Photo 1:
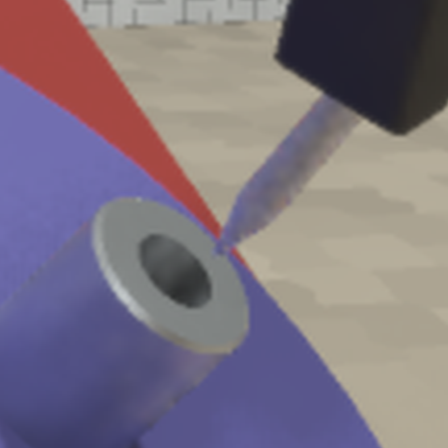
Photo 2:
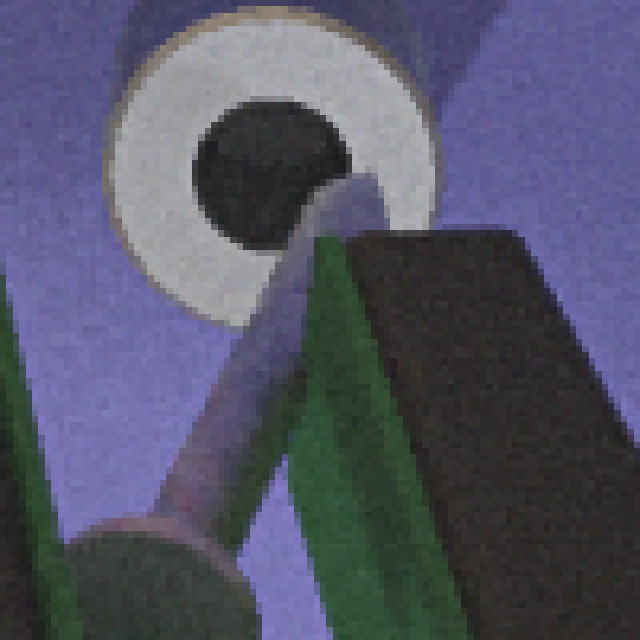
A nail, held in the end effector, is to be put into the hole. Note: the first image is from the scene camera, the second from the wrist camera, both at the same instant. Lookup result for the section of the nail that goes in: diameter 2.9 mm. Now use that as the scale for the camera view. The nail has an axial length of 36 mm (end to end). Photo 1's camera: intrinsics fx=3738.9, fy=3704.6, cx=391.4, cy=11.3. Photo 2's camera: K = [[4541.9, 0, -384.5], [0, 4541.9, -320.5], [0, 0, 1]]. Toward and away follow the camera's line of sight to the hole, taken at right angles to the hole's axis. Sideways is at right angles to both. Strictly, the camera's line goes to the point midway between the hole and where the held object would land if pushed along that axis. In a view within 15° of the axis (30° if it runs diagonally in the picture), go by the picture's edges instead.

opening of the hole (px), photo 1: (175, 271)
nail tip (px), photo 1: (214, 256)
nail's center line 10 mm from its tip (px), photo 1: (315, 137)
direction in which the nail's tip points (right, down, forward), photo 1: [-0.62, 0.74, 0.26]
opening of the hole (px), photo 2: (272, 176)
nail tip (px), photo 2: (369, 175)
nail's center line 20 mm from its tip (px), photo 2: (255, 407)
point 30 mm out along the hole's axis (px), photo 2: (283, 436)
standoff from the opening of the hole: 5.0 mm
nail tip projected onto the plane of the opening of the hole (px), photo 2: (365, 139)
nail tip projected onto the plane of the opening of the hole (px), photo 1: (165, 303)
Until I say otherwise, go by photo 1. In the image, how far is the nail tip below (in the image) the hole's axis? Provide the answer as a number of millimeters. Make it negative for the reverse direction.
1.0
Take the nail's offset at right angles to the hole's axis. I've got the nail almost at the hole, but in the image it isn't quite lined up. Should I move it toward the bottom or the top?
top
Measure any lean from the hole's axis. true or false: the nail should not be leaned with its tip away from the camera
false
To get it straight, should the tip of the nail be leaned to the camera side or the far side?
Lean it 12.5° to the far side.
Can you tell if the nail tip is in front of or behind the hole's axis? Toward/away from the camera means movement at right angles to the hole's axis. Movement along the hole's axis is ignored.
in front
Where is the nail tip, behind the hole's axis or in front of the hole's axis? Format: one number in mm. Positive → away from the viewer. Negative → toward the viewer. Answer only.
-3.4
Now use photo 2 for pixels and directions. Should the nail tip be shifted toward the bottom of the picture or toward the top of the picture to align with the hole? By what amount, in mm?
1.4 mm down
